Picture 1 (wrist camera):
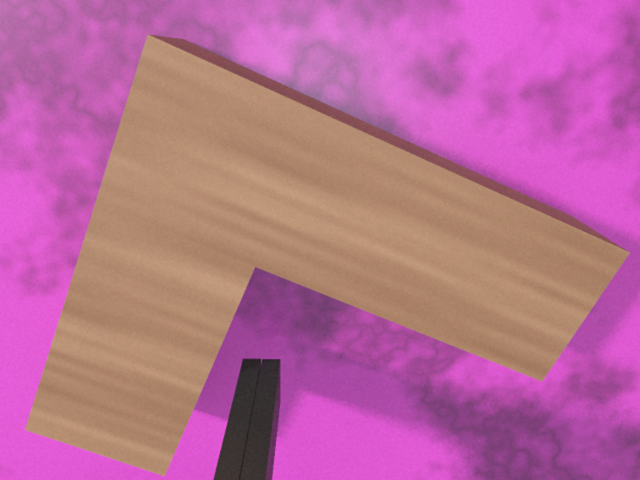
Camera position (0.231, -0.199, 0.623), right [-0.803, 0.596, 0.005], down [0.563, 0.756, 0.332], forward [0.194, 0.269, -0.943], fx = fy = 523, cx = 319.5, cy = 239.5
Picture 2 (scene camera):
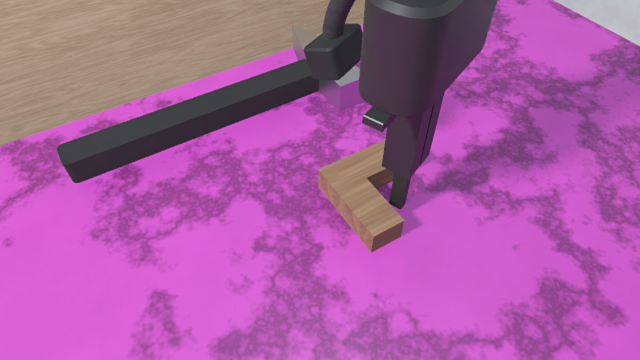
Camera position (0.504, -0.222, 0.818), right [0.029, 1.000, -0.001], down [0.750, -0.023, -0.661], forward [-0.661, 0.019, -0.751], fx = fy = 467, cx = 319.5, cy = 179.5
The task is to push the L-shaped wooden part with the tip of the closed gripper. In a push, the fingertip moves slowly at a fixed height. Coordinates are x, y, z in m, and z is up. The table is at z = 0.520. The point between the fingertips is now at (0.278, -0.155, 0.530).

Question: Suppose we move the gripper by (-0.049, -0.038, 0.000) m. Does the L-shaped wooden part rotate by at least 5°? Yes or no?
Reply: Yes

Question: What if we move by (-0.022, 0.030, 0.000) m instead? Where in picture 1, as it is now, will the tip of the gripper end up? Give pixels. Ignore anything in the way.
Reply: (431, 422)

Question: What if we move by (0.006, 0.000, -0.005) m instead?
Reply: (244, 377)

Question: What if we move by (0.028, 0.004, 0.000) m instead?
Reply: (174, 457)

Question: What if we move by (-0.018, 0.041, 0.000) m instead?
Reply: (441, 461)
